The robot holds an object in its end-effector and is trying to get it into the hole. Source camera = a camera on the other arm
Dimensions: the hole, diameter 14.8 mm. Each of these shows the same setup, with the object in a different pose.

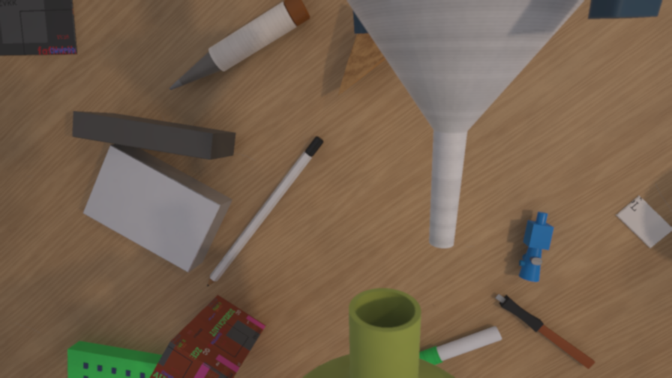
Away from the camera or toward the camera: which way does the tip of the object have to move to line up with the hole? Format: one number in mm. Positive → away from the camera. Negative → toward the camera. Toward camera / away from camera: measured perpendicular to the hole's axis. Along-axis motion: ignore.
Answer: -14.9

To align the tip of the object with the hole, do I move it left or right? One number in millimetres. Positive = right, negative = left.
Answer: -13.4
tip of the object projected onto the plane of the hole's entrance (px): (438, 279)
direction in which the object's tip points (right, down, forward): [0.01, 0.95, 0.31]
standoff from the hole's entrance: 11.2 mm

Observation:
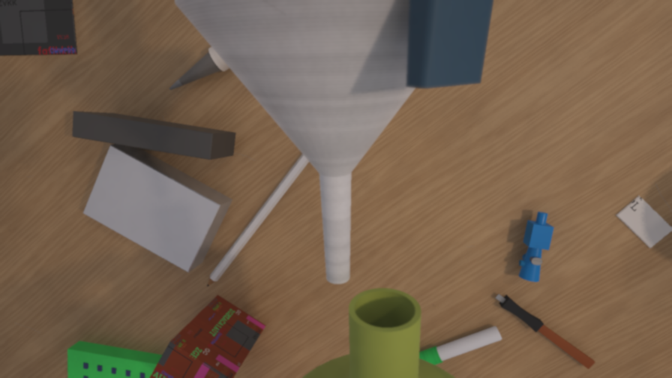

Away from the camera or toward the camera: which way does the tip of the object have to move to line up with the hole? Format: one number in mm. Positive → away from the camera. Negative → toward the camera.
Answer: -10.7

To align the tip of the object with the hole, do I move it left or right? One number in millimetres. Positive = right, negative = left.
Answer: 11.8
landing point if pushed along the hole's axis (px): (338, 283)
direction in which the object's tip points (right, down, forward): [0.02, 0.94, 0.34]
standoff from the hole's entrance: 1.9 mm

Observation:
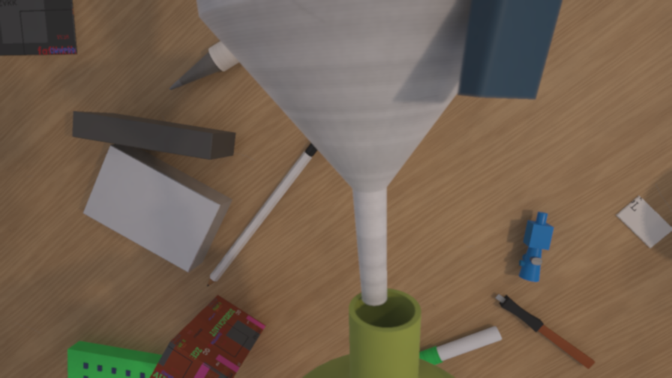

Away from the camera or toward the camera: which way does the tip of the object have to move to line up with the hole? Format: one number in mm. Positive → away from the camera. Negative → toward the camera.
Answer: -3.6

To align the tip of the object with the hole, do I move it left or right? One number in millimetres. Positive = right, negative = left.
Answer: 2.5
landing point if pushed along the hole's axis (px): (374, 299)
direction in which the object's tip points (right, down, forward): [0.07, 0.94, 0.32]
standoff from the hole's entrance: 0.3 mm

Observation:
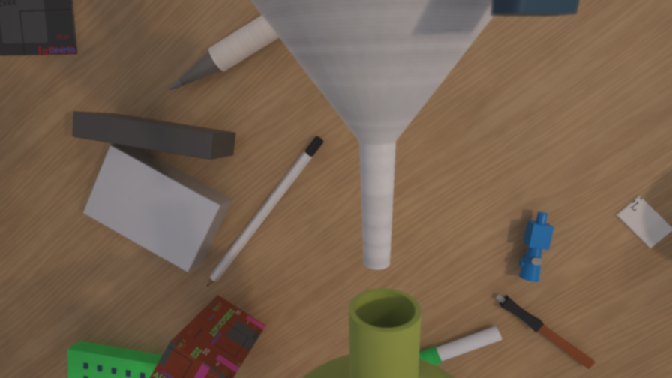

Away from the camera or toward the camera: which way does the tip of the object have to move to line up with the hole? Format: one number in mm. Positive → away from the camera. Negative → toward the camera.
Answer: -1.9

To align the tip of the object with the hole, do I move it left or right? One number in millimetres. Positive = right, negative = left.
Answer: 2.0
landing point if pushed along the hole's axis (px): (376, 303)
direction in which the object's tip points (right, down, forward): [0.03, 0.95, 0.33]
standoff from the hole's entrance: 11.4 mm

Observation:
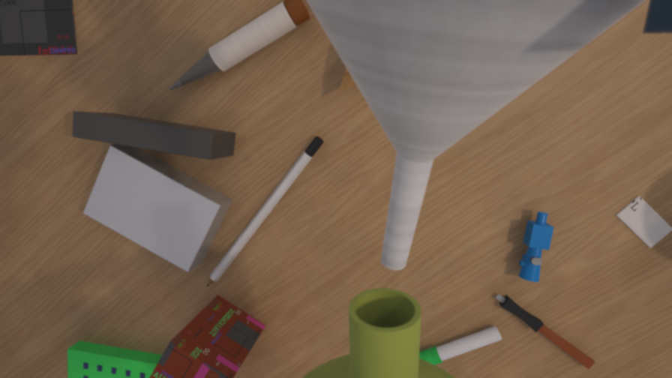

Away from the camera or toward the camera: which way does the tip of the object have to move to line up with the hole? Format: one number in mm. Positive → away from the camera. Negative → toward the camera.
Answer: -5.6

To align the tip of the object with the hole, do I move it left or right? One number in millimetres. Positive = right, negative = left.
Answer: -2.0
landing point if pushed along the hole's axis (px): (392, 295)
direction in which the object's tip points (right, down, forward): [-0.09, 0.85, 0.51]
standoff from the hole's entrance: 9.8 mm

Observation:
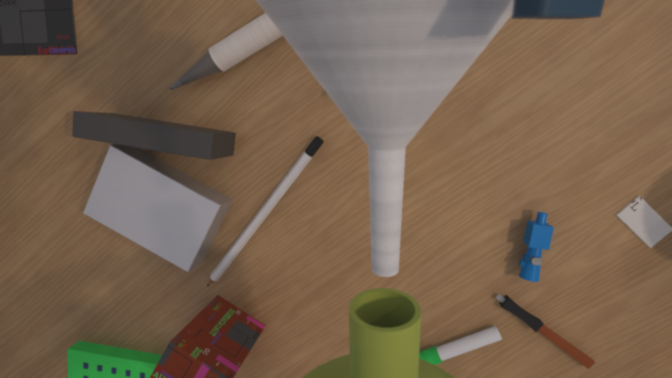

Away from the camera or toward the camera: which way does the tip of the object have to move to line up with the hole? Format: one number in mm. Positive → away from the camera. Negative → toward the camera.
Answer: 0.0

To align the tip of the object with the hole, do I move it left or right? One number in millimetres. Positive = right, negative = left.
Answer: 0.0
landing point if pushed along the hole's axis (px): (384, 308)
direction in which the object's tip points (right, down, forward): [0.03, 0.94, 0.33]
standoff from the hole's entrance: 10.7 mm

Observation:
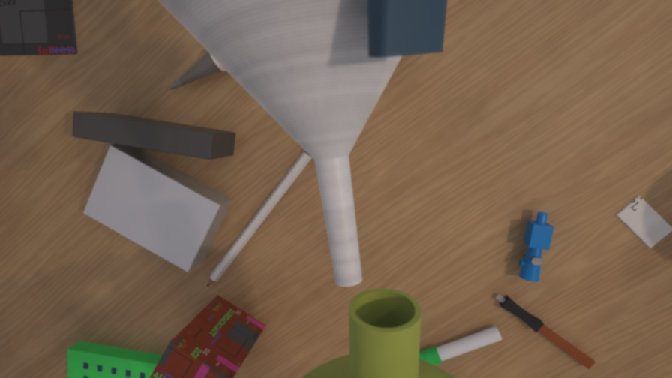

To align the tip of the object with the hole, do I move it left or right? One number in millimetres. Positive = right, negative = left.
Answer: 8.5
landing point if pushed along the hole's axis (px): (349, 308)
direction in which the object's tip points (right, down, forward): [0.14, 0.98, 0.14]
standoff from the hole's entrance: 7.7 mm

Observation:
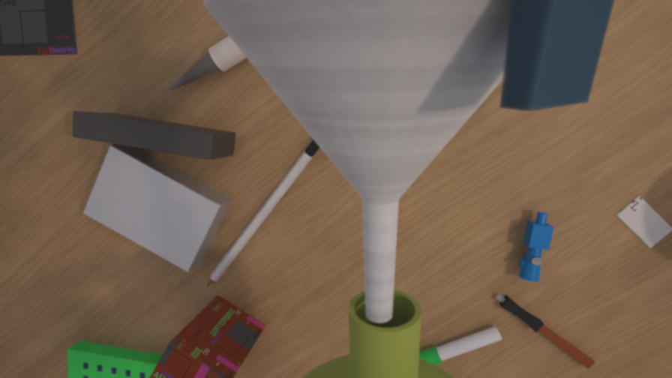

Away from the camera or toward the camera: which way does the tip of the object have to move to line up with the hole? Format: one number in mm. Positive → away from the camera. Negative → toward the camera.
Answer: 2.8

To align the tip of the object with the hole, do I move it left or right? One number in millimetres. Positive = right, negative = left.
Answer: 1.3
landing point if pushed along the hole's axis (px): (379, 314)
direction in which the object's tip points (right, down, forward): [0.02, 0.94, 0.33]
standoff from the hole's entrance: 0.2 mm
